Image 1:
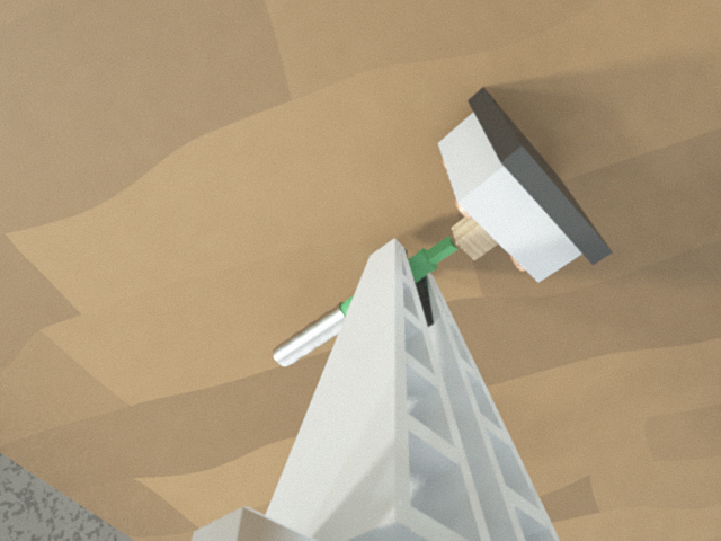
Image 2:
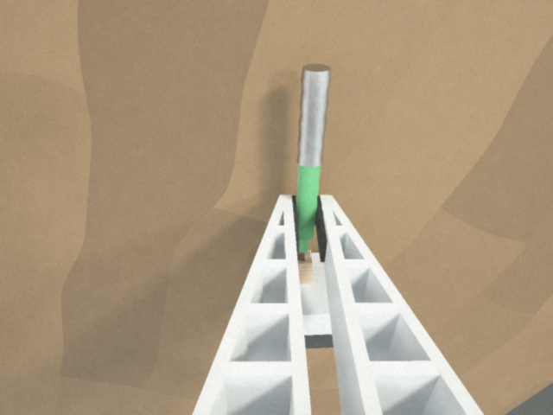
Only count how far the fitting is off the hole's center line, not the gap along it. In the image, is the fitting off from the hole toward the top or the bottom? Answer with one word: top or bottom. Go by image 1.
top

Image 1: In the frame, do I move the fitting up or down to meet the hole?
down

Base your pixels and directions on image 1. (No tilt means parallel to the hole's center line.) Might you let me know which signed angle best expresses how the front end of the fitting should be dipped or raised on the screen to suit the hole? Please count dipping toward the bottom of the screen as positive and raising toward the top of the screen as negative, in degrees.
-3.4°

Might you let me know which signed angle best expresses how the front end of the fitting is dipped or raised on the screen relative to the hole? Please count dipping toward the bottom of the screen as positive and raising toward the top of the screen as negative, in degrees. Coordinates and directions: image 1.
+3.4°
